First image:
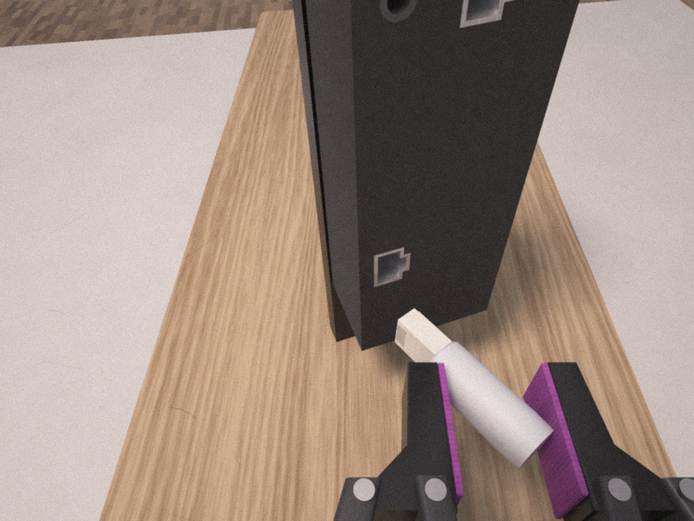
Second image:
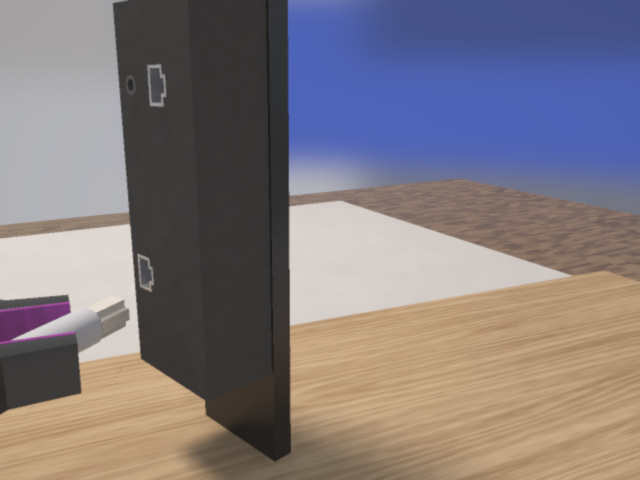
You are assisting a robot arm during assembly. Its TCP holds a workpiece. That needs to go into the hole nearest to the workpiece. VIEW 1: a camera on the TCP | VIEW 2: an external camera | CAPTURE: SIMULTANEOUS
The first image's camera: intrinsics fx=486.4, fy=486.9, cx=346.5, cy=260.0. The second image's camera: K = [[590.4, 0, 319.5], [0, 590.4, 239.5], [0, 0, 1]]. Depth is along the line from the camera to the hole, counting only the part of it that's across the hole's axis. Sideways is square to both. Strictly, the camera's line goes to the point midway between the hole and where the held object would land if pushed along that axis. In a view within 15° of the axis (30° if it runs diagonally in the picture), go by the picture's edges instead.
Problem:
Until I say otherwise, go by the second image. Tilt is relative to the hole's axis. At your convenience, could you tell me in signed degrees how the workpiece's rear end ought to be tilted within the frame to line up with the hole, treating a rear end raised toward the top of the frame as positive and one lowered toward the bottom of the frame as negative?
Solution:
+8°

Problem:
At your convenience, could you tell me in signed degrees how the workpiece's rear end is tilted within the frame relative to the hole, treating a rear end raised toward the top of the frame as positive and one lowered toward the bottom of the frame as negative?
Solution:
-8°

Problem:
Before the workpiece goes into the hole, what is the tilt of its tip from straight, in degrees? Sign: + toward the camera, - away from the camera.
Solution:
-18°

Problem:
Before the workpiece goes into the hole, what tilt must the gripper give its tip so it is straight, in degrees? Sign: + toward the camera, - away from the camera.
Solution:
+18°

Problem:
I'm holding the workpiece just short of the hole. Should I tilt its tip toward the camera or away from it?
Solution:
Toward the camera.

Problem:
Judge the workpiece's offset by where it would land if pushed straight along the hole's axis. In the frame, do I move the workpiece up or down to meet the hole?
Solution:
up

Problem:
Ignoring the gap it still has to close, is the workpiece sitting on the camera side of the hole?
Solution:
No

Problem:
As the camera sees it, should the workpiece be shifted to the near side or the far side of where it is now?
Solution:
the near side

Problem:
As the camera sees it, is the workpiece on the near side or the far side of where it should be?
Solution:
the far side
